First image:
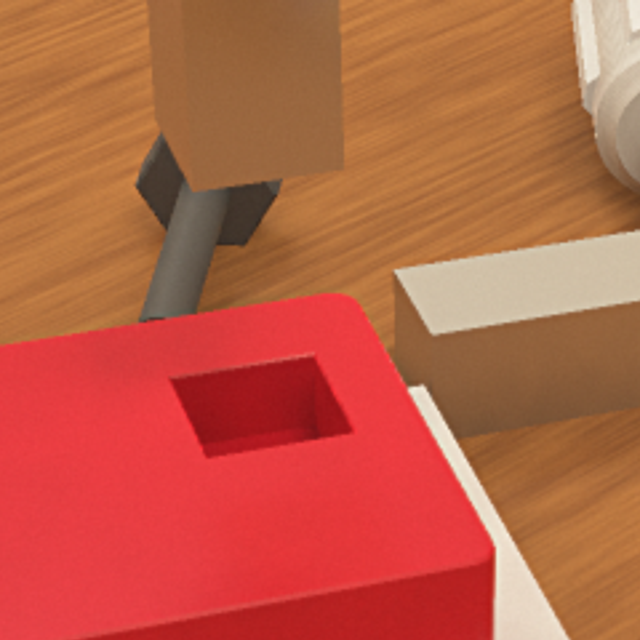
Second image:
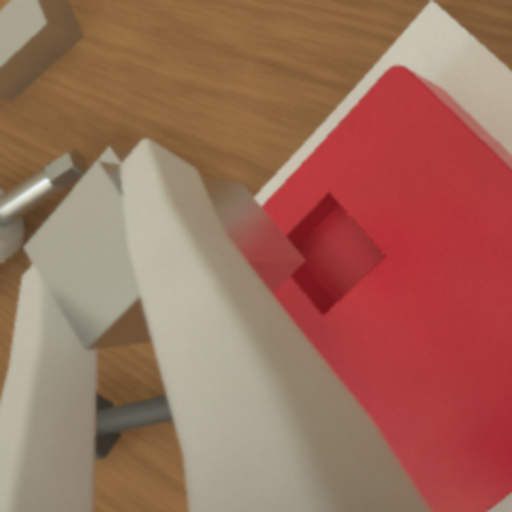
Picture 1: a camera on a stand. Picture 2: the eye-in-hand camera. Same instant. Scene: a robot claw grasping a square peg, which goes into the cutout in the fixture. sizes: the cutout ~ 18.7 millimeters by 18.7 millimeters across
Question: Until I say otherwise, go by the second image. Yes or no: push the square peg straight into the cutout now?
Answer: Yes. It's lined up and straight, so guide it straight in.
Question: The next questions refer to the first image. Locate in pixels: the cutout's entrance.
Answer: (261, 404)
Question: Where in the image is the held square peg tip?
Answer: (248, 144)
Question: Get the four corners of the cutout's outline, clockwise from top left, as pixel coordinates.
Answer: (170, 377), (313, 353), (354, 431), (207, 457)
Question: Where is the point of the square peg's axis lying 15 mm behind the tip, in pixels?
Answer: (243, 28)
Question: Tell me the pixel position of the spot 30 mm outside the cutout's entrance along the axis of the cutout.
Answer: (251, 193)
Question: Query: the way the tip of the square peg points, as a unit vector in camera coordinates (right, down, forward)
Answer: [-0.04, 0.78, 0.62]
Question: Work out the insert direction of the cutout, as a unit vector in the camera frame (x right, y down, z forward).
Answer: [-0.04, 0.78, 0.63]
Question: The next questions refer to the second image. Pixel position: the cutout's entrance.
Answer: (325, 254)
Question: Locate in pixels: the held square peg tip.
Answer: (237, 256)
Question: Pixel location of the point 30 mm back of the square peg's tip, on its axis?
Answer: (128, 256)
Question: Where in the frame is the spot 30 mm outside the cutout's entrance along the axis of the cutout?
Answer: (256, 256)
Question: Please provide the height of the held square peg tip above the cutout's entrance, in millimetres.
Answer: 36.8 mm
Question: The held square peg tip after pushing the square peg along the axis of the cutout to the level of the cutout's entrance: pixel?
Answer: (326, 254)
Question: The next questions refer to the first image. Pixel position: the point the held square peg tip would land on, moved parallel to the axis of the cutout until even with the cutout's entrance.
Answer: (260, 404)
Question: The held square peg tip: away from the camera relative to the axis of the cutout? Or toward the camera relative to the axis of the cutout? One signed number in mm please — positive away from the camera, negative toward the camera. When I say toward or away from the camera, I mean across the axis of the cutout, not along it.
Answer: -0.1
